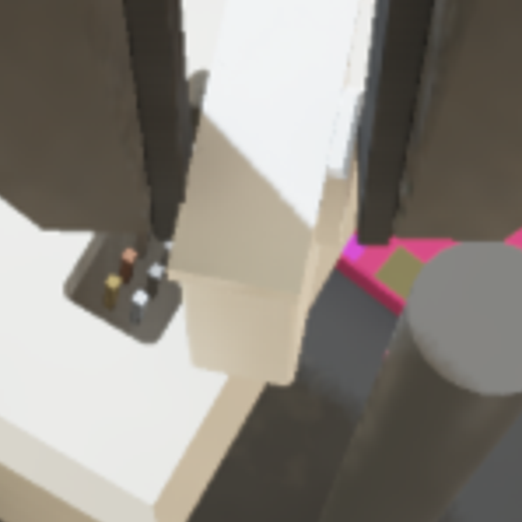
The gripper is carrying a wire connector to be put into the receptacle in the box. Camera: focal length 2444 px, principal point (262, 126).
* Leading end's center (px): (266, 246)
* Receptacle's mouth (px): (175, 205)
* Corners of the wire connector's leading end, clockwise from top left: (243, 110), (343, 129), (291, 388), (187, 367)
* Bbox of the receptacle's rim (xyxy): [56, 63, 292, 351]
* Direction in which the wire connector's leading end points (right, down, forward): [0.00, 0.33, 0.94]

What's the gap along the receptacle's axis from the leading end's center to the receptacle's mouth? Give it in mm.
Hard to tell when looking along the axis: probably 0 to 8 mm. A side view would help.
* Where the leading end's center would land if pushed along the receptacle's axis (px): (262, 257)
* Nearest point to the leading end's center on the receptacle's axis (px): (178, 193)

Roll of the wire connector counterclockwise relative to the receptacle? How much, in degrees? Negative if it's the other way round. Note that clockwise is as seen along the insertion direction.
18

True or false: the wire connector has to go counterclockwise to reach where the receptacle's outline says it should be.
False.

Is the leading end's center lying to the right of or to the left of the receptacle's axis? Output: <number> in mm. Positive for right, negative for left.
5.5

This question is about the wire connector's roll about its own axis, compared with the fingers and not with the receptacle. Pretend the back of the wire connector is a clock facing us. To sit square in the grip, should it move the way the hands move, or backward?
It should move backward, 10°.

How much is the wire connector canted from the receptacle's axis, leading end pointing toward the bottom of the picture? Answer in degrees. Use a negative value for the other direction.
5

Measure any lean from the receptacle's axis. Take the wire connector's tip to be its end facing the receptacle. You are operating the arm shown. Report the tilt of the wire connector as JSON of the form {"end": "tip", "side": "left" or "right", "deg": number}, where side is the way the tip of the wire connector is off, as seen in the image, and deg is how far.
{"end": "tip", "side": "right", "deg": 5}

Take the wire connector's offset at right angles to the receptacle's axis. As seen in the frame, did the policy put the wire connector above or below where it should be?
Below
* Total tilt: 7°
